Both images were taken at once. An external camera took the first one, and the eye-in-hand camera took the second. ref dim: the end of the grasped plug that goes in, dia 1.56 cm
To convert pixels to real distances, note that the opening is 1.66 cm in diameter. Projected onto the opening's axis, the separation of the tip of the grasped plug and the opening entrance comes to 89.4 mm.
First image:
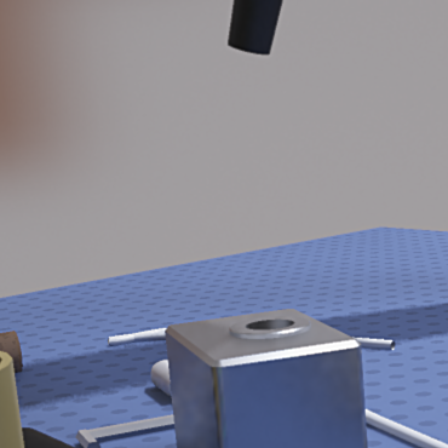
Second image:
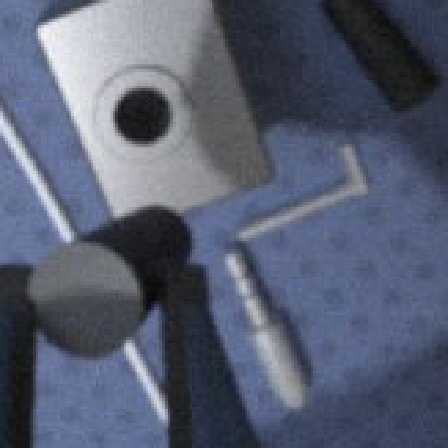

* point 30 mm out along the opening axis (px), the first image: (262, 235)
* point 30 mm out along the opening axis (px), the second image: (146, 144)
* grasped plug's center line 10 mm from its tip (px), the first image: (254, 17)
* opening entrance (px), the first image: (269, 324)

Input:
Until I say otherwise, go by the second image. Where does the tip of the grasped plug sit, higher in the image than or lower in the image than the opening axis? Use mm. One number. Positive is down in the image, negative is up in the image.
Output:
2
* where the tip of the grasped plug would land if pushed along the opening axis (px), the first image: (270, 323)
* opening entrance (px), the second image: (142, 116)

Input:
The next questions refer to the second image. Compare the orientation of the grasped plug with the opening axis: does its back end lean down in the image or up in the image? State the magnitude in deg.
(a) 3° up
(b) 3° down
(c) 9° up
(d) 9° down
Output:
c

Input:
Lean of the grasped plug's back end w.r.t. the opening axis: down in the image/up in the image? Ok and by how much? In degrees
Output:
up, 9°
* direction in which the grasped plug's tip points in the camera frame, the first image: [-0.23, 0.90, 0.37]

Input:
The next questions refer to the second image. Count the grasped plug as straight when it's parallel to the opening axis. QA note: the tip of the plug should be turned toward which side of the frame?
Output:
Left
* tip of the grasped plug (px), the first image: (248, 49)
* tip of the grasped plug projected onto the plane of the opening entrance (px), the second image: (142, 124)
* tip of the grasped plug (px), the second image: (156, 242)
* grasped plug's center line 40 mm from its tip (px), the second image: (88, 297)
